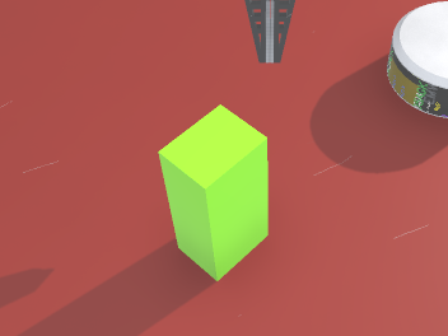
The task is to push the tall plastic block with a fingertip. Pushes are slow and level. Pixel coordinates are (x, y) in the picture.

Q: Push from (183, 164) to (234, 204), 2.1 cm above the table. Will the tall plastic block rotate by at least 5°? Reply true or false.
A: true

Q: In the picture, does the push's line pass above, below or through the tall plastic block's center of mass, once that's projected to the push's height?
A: Above it

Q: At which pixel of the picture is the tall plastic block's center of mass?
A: (218, 198)

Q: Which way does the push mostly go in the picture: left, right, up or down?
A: right
